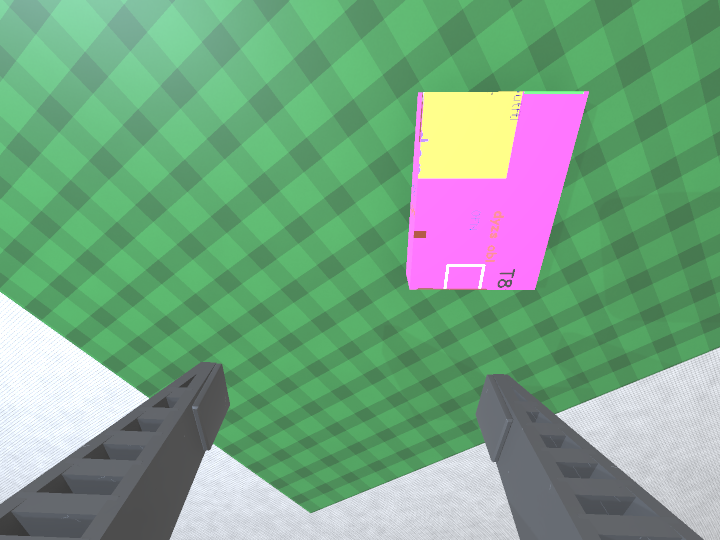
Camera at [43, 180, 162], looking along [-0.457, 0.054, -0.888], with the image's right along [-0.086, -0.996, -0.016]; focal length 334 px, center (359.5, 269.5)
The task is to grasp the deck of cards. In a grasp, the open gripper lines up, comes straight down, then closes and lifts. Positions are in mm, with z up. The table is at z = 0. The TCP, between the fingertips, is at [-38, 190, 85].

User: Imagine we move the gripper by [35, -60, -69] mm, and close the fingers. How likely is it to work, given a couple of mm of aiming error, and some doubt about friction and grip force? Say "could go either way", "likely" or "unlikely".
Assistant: could go either way

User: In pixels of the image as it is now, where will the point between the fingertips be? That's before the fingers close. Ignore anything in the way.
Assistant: [487, 204]

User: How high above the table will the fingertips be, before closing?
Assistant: 17 mm

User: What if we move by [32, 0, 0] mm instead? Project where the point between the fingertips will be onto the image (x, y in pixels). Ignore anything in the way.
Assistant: [342, 303]

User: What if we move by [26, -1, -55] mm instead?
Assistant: [355, 244]
